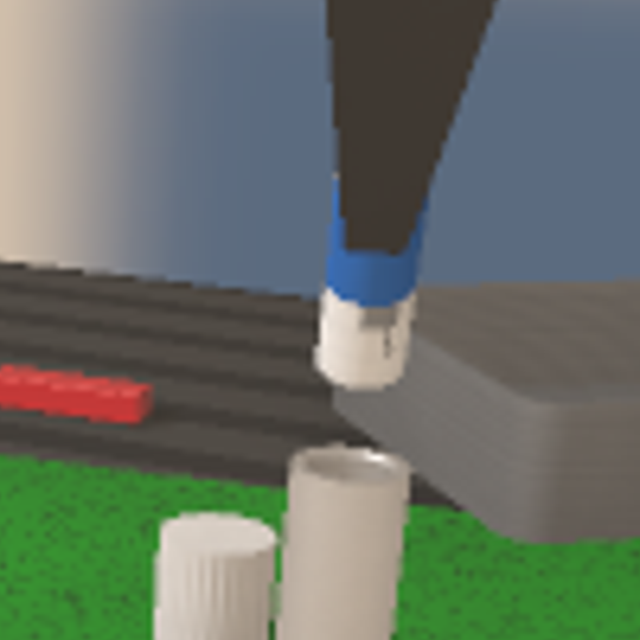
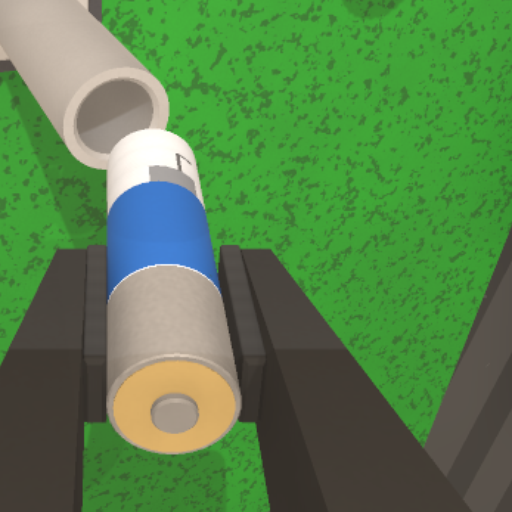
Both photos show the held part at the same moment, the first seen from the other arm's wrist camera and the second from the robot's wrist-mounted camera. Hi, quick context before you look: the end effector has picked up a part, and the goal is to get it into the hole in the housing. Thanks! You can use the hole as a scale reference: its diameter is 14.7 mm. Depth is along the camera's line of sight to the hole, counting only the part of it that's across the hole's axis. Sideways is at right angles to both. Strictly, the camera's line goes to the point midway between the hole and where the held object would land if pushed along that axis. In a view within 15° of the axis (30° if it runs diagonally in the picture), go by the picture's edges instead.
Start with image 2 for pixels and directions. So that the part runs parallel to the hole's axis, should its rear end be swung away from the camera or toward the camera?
Away
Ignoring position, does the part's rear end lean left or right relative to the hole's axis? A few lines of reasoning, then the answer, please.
Tip at (151, 167)
50 mm back along its center line: (174, 408)
If it were straight, that would be at (330, 389)
The difference has a component of 131.3 px left
At about 9.36 px/mm, that's 131.3 / 9.36 = 14.0 mm
Its rear end leans asin(14.0 / 50) = 16° that way, so its tip points right
So: Left
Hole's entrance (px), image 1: (350, 464)
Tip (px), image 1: (360, 365)
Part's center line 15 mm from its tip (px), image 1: (369, 287)
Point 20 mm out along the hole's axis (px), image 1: (362, 349)
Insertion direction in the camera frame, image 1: [-0.03, 0.92, 0.39]
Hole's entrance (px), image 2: (117, 119)
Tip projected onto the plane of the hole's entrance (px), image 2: (112, 119)
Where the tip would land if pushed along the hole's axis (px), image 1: (349, 466)
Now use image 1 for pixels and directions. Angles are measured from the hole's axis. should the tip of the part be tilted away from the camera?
no
